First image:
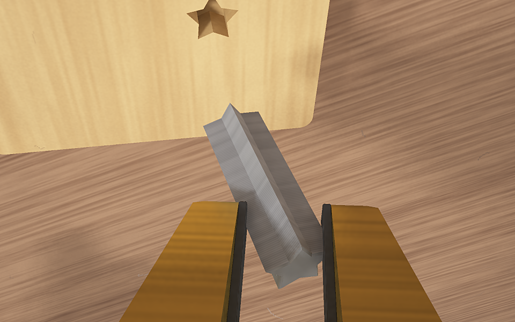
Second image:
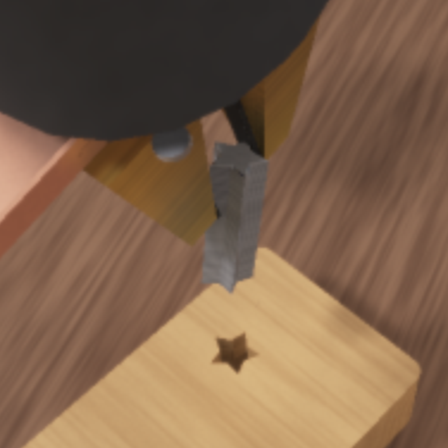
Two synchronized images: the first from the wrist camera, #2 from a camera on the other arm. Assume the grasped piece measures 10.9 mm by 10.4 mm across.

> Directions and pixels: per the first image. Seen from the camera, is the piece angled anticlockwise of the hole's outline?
Yes
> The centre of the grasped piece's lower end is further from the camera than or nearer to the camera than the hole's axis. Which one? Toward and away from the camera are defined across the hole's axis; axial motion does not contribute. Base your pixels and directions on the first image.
Further
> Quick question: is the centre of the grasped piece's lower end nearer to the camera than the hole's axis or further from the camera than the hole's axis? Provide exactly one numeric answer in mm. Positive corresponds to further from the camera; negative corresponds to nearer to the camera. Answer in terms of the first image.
1.1
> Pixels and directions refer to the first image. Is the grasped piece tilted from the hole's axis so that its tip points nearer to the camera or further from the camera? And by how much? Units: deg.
Nearer, 2 deg
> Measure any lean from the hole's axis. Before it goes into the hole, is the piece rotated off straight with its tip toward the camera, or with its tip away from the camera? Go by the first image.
It's rotated with its tip toward the camera.
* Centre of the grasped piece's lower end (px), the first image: [231, 124]
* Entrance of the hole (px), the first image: [212, 19]
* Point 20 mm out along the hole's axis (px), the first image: [222, 71]
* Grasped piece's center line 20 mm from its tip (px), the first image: [268, 203]
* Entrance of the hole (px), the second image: [233, 352]
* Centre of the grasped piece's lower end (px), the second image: [225, 274]
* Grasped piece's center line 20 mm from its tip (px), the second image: [232, 206]
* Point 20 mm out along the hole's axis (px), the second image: [227, 308]
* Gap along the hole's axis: 35.1 mm
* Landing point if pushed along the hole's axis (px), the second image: [236, 355]
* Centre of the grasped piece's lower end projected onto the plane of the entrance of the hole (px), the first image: [211, 23]
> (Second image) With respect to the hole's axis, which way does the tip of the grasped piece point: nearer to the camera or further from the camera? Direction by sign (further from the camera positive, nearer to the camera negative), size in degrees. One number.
-7
